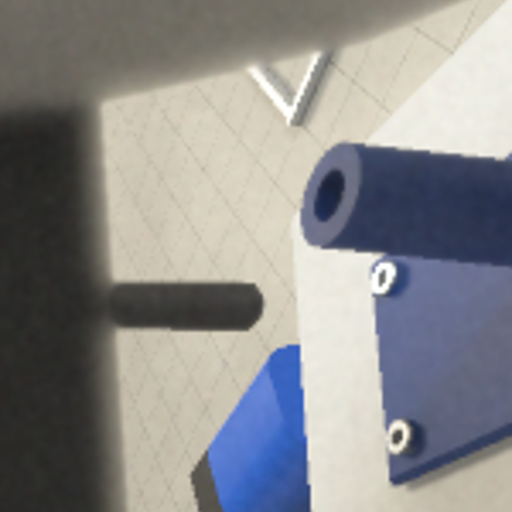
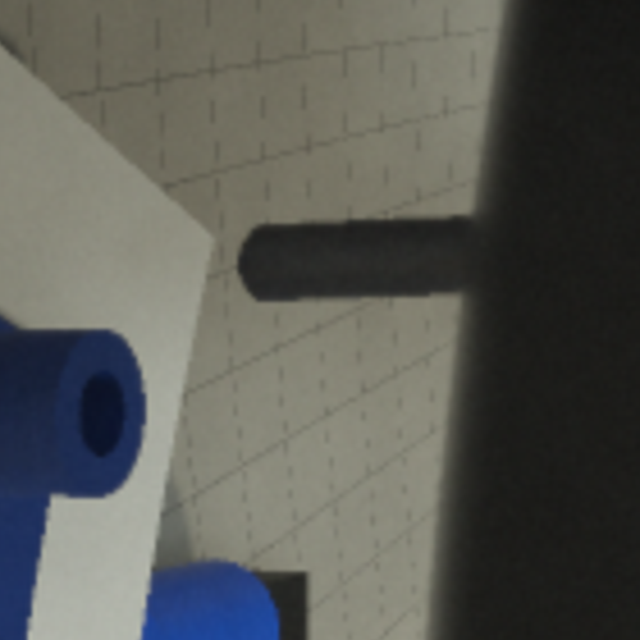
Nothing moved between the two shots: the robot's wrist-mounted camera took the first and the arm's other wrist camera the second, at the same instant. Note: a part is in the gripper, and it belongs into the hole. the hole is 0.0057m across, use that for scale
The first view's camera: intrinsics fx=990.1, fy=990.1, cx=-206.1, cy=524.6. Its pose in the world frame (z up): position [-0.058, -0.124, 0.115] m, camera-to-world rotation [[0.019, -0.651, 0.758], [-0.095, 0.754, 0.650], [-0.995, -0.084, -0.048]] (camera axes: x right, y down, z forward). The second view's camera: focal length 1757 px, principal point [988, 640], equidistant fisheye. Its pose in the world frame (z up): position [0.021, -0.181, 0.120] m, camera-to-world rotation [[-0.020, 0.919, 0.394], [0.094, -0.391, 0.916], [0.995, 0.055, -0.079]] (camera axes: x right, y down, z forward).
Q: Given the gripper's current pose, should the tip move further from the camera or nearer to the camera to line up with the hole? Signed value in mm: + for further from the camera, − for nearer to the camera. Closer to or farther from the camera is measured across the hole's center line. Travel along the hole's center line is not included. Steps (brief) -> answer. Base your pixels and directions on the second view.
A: The second view: tip at [248, 264], hole at [102, 413]
The first view: tip at [256, 307], hole at [329, 195]
Let g be the gap along the axis, d the offset away from the second view's camera, and s the offset downward in the second view
s ≈ -9.8 mm
In the second view it looks 9.7 mm out along the axis: 0.83 g + 0.55 d + 0.03 s = 9.7
In the first view it looks 12.2 mm across the axis (down is positive): 0.84 d - 0.55 s = 12.2
Solving: g = 6.7 mm, d = 8.1 mm
=> -8.1

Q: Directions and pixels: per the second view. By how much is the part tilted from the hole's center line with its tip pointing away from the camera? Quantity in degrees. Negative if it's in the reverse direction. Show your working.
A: If it were straight, the part would be seen about 61° from end-on
It's seen about 66° from end-on
Its tail end leans 66 - 61 = 5° further from the camera, so its tip points nearer to the camera
=> -5

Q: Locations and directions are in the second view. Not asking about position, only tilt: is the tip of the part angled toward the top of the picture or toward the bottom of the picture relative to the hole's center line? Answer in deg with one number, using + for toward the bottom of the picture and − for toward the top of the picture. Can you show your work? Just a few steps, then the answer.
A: Tip at [248, 264]
10 mm back along its center line: [384, 258]
If it were straight, that would be at [379, 261]
The difference has a component of 4.4 px toward the top of the picture
At about 15.07 px/mm, that's 4.4 / 15.07 = 0.3 mm
Its tail end leans asin(0.3 / 10) = 2° that way, so its tip points toward the bottom of the picture
=> 2

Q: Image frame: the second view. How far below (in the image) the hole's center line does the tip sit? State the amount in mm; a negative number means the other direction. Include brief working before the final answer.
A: Tip at [248, 264], hole at [102, 413]
Gap along the axis ≈ 6.6 mm
Pushed straight in, it lands at [167, 266]
Its miss has a component of 146.1 px toward the top of the picture
Scale that way ≈ 14.88 px/mm
Offset = 146.1 / 14.88 = 9.8 mm
=> -9.8
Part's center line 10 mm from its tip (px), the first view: [165, 305]
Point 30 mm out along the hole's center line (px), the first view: [60, 168]
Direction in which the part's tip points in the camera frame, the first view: [1.00, 0.01, 0.00]
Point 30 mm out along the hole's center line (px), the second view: [521, 419]
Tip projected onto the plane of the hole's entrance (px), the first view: [314, 312]

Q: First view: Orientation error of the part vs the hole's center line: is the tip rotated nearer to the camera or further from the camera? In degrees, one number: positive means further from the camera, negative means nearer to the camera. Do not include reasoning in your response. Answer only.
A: -1
